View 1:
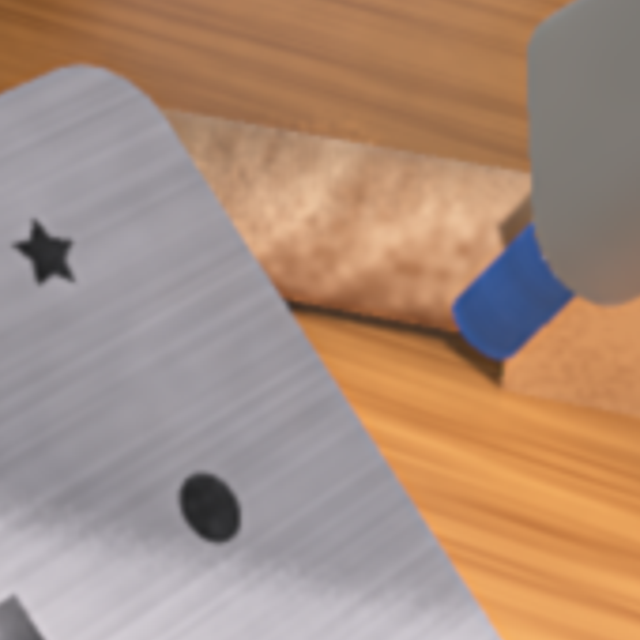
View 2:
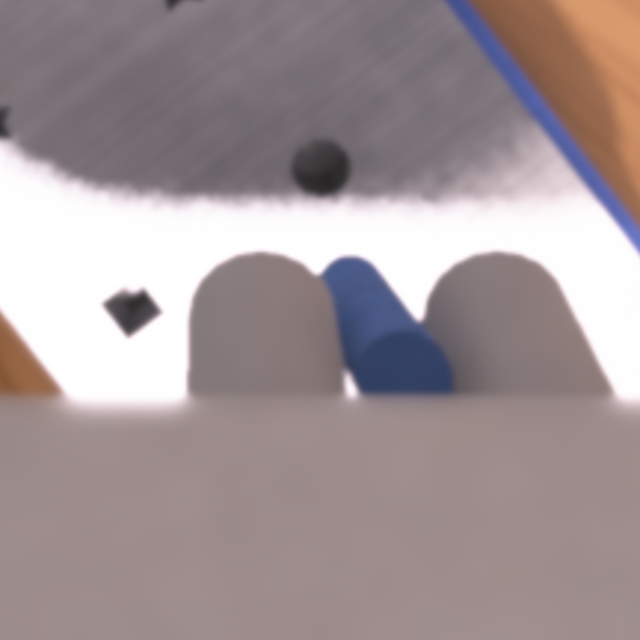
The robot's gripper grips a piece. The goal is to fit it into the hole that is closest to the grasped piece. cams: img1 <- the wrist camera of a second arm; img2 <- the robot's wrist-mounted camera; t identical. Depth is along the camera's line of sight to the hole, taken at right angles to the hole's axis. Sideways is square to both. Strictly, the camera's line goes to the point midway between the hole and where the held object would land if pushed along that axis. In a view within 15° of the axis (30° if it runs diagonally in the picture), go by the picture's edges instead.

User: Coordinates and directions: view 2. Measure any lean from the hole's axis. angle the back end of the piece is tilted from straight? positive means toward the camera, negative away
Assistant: +12°
